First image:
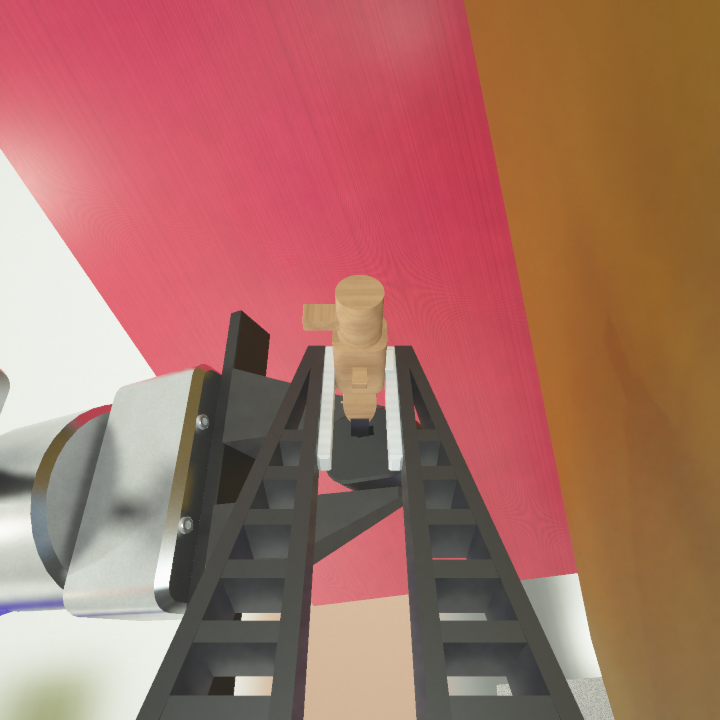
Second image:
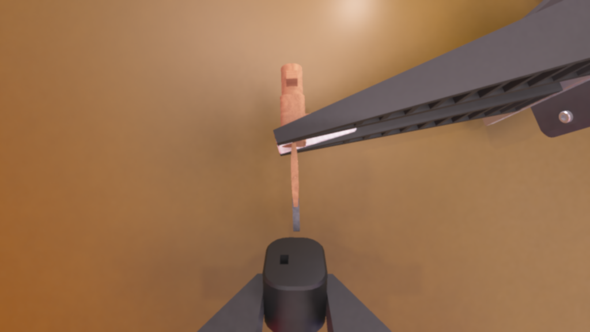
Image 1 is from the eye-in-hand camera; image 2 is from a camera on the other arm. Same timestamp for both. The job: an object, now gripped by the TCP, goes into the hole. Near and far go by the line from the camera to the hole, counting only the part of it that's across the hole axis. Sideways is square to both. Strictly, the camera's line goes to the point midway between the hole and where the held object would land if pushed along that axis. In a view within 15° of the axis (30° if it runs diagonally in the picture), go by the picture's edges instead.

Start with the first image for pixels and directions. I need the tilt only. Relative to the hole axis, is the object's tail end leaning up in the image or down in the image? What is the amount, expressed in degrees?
19° up
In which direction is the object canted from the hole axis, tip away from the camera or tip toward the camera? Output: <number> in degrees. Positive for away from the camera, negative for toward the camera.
20
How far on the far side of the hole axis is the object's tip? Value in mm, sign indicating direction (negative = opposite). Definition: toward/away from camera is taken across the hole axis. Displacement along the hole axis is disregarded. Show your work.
The first image: tip at [359, 432], hole at [365, 431]
The second image: tip at [296, 230], hole at [284, 259]
Let g be the gap along the axis, d the offset away from the first image's camera, and s the offset downward in the first image
s ≈ 1.2 mm
In the first image it looks 1.0 mm out along the axis: 0.56 g + 0.83 d - 0.01 s = 1.0
In the second image it looks 9.0 mm out along the axis: 0.81 g - 0.42 d - 0.4 s = 9.0
Solving: g = 9.1 mm, d = -4.9 mm
Answer: -4.9
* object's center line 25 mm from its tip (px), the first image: [359, 386]
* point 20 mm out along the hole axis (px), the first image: [329, 405]
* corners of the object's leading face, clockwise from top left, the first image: [351, 428], [368, 428], [368, 436], [351, 436]
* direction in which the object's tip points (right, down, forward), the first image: [0.00, 0.53, 0.85]
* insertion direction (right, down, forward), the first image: [0.46, 0.44, 0.77]
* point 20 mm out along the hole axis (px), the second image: [283, 205]
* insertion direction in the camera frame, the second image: [0.00, 0.95, 0.32]
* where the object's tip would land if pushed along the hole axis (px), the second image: [296, 254]
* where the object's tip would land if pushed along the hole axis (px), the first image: [374, 443]
